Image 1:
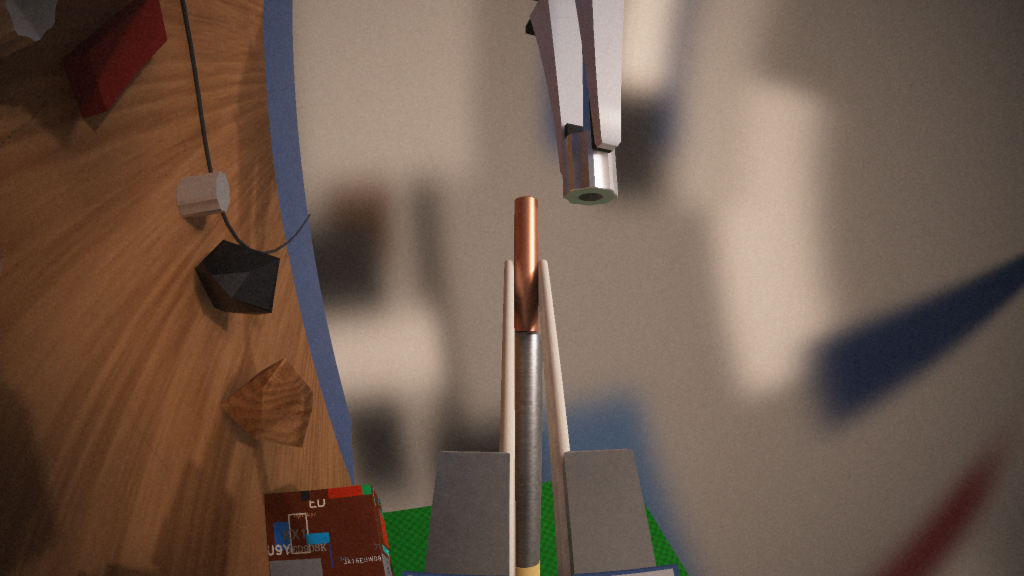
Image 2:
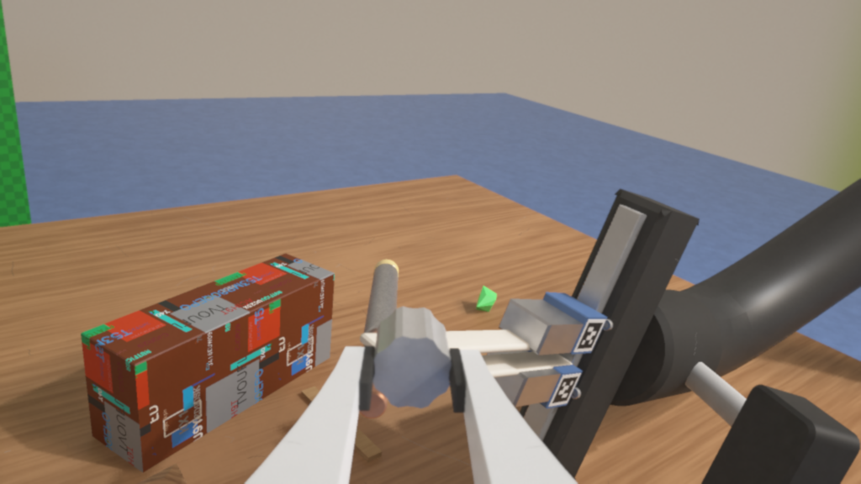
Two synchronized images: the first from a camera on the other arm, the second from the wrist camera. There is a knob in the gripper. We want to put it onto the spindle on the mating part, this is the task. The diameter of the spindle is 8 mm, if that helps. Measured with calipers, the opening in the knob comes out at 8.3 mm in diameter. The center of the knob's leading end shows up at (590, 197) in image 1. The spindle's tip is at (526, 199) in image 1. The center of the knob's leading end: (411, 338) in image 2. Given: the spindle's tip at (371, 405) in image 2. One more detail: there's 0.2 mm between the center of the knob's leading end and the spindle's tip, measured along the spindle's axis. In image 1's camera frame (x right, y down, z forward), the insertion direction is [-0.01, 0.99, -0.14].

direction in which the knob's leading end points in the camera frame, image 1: [0.00, 0.99, -0.14]

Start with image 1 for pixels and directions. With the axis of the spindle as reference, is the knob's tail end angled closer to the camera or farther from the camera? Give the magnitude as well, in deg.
0°
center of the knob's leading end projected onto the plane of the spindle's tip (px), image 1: (590, 197)
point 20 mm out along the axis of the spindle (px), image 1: (526, 146)
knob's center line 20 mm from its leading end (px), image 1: (587, 143)

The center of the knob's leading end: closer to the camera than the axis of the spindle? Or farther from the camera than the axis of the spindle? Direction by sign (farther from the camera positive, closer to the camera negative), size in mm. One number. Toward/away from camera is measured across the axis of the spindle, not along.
-0.9
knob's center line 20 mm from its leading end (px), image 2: (412, 372)
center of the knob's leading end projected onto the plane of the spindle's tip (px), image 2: (411, 338)
